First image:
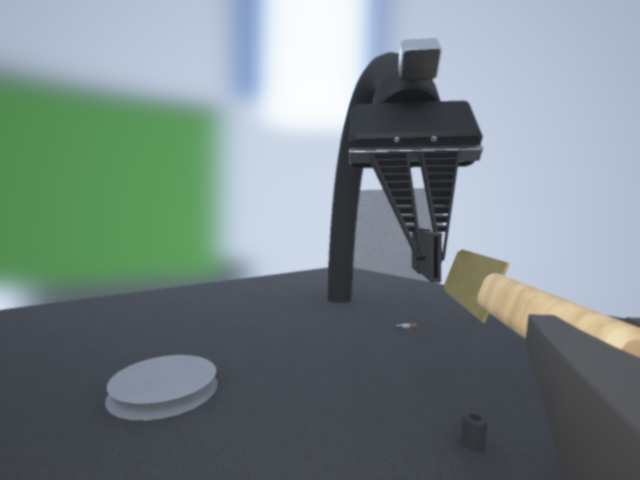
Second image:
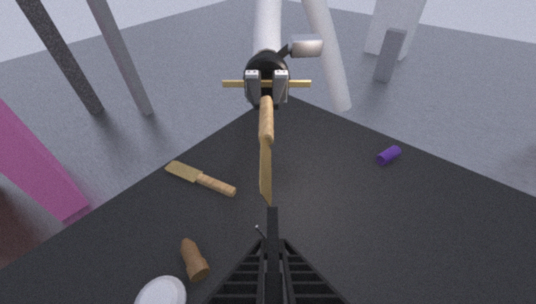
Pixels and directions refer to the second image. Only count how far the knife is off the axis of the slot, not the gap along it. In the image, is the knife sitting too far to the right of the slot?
No
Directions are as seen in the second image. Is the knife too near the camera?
No
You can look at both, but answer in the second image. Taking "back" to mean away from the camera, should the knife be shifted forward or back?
forward
